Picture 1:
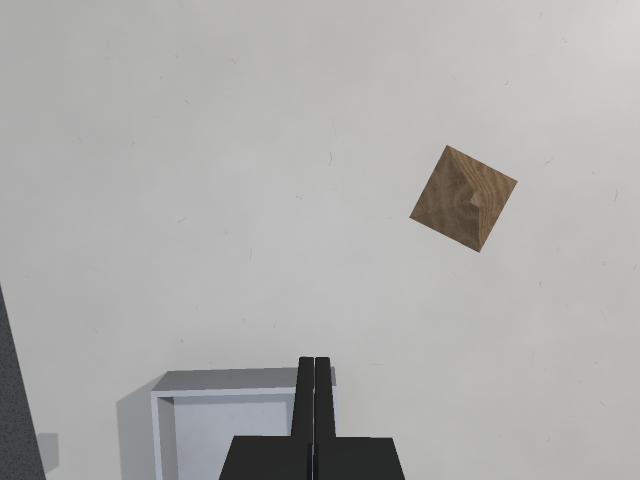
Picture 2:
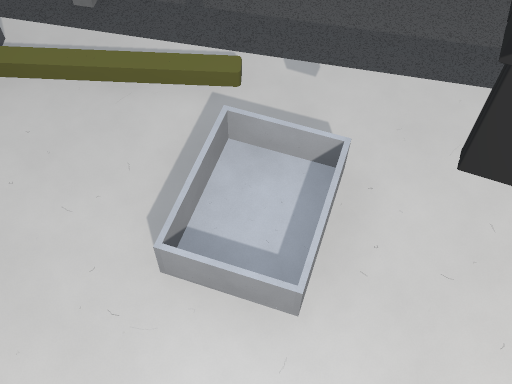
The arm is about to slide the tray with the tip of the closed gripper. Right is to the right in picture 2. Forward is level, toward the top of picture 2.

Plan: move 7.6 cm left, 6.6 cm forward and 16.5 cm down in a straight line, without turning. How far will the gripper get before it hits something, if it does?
About 18.7 cm
